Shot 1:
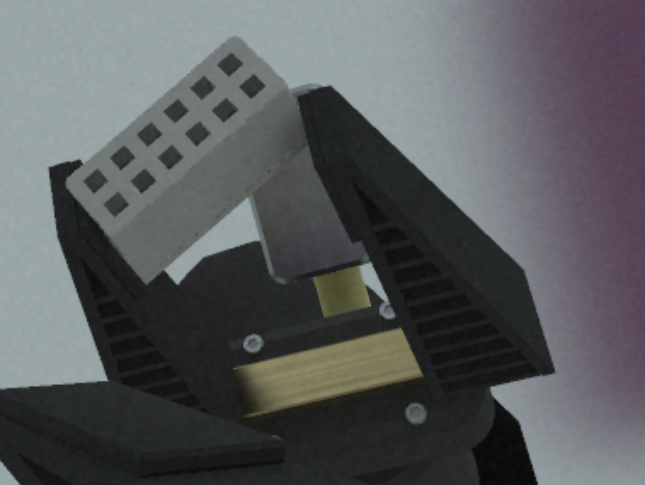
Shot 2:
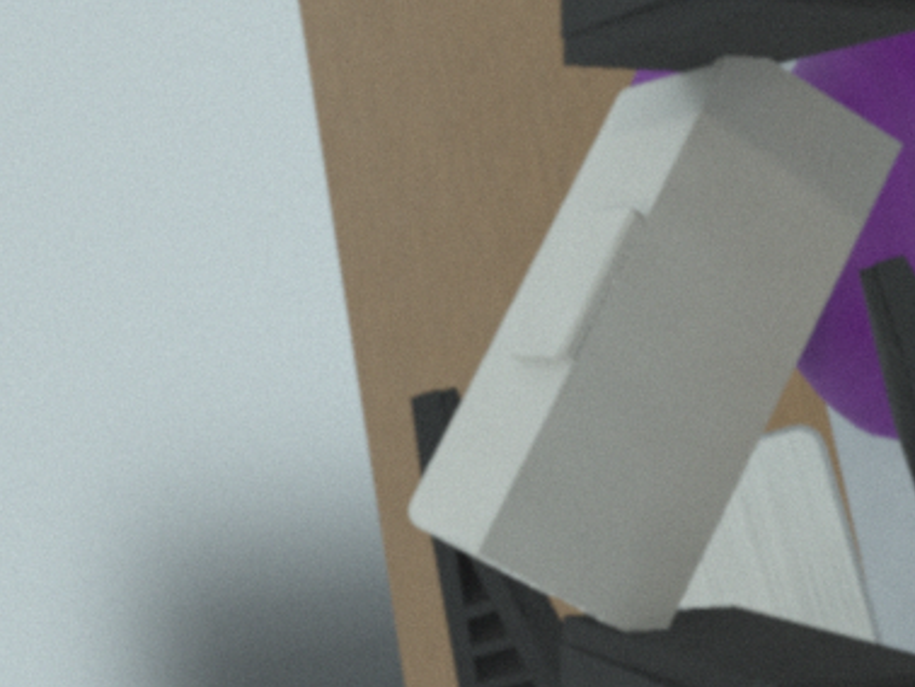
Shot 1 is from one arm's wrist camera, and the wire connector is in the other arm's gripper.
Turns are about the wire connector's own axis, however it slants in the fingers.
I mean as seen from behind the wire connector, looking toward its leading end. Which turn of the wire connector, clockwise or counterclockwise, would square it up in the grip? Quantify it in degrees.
counterclockwise, 28.2°

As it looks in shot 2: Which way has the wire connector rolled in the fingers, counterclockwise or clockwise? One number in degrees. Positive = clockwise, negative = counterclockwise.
28.2

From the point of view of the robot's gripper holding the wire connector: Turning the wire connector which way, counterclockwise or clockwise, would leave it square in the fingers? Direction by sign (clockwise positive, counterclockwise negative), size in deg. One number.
-28.2
